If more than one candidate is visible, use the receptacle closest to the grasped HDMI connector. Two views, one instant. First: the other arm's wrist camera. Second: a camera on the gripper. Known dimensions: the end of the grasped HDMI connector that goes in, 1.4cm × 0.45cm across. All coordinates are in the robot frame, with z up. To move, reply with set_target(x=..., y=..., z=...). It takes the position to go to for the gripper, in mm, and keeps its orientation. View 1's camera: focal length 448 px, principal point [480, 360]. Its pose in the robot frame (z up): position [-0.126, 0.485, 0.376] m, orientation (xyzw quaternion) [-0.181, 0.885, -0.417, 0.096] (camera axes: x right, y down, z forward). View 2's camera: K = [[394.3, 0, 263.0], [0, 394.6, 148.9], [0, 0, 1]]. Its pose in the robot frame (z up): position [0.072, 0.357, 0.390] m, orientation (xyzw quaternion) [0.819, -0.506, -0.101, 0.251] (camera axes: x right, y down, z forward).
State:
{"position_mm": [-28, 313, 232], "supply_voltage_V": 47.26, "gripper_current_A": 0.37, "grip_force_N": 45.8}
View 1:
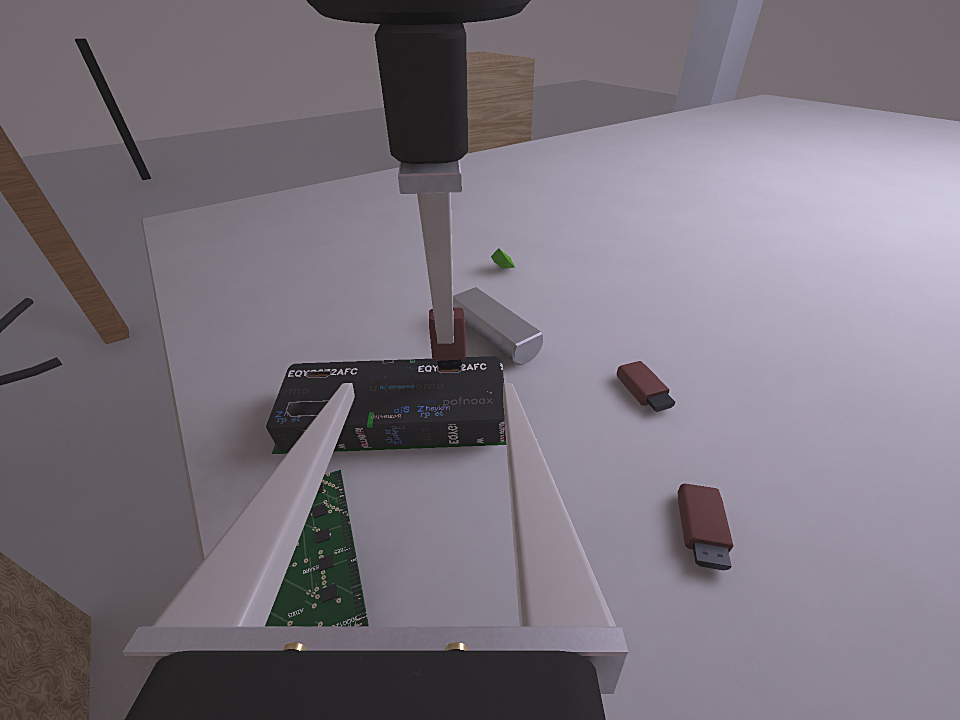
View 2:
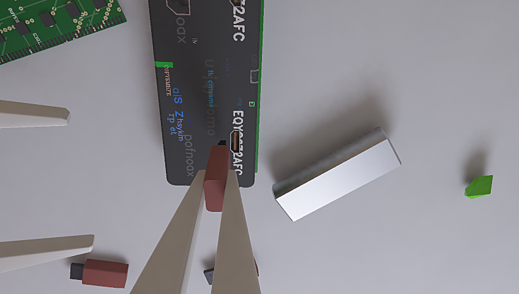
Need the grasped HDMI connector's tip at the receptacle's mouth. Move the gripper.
set_target(x=-24, y=307, z=223)
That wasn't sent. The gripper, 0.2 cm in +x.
set_target(x=-26, y=313, z=232)
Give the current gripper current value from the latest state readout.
0.37 A
